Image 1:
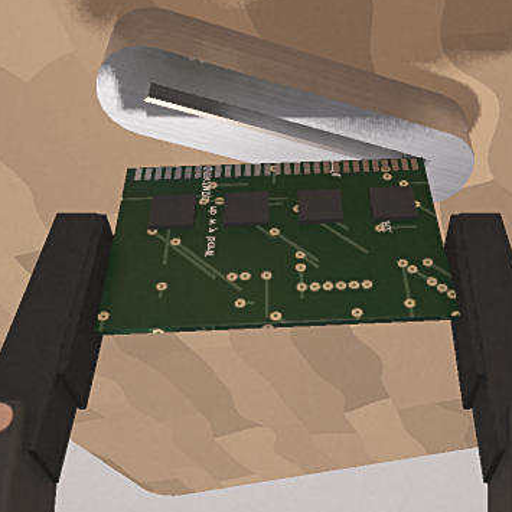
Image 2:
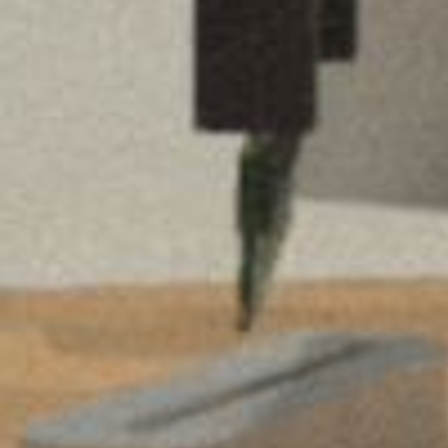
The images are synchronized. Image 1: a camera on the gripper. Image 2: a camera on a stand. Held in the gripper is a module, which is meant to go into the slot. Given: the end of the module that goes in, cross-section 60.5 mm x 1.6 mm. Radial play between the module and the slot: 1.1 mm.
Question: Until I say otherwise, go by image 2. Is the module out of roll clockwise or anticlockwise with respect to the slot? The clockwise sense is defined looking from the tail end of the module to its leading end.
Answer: Anticlockwise

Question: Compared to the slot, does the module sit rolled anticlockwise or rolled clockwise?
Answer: Anticlockwise

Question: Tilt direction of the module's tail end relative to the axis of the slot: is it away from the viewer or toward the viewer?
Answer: Toward

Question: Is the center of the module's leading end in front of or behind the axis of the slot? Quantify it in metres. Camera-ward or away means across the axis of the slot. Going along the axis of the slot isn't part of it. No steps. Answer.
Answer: Behind, 0.0032 m

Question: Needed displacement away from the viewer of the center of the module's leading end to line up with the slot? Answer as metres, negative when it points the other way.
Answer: -0.0032

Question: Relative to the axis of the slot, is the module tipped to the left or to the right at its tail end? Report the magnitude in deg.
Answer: Right, 2 degrees

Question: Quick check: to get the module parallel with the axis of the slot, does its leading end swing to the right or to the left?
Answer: Right
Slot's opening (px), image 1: [293, 131]
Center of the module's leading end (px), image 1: [276, 165]
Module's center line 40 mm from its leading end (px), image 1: [279, 319]
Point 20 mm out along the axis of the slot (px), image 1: [291, 196]
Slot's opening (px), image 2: [251, 385]
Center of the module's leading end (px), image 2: [265, 276]
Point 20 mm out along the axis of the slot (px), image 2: [254, 207]
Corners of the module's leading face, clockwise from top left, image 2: [278, 226], [291, 227], [250, 331], [236, 330]
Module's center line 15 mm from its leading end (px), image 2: [272, 143]
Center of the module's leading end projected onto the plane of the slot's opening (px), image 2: [263, 380]
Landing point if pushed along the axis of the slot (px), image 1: [278, 127]

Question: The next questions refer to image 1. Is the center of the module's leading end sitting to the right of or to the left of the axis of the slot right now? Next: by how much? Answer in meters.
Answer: Left, 0.0033 m

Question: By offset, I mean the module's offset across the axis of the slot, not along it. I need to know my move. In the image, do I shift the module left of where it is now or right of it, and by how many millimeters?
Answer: Right of it, 3.3 mm
